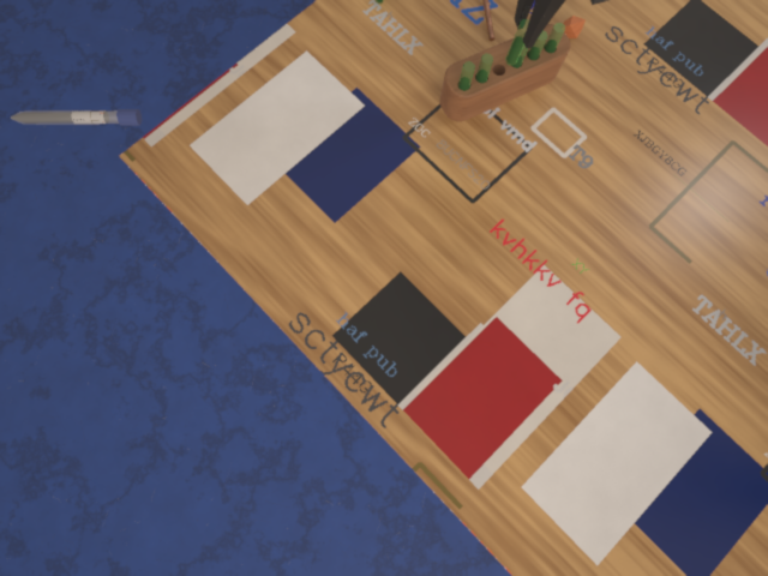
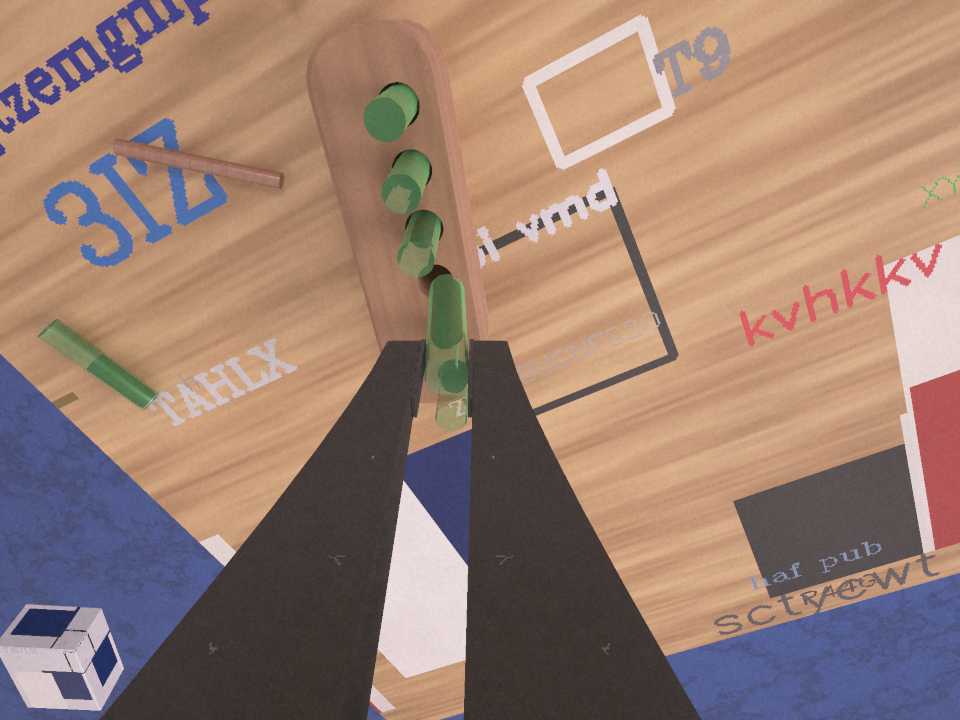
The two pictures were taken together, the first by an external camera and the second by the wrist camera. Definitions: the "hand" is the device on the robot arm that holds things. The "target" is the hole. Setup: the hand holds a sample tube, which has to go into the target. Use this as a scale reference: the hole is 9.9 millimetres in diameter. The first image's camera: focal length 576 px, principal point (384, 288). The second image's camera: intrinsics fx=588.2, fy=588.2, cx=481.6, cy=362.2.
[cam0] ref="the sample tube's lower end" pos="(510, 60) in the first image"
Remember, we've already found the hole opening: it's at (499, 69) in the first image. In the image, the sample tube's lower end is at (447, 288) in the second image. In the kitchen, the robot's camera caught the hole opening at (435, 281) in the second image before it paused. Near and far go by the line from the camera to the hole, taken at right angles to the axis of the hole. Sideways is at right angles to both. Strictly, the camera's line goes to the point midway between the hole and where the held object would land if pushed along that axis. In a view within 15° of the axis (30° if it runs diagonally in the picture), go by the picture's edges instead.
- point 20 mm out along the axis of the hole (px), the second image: (429, 313)
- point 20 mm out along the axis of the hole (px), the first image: (504, 52)
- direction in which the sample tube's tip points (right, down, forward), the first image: [-0.03, 0.19, 0.98]
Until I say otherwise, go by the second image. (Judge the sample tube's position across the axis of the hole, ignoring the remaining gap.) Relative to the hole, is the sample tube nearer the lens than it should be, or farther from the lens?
Nearer
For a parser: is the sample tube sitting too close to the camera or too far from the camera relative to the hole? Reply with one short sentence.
It is too close to the camera.
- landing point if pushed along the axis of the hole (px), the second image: (449, 266)
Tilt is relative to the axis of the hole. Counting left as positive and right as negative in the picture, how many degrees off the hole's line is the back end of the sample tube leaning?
-3°
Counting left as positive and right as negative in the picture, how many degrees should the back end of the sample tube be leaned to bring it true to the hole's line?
3°
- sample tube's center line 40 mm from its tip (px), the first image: (526, 25)
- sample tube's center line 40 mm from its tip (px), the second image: (446, 373)
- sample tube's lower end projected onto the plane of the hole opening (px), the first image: (506, 73)
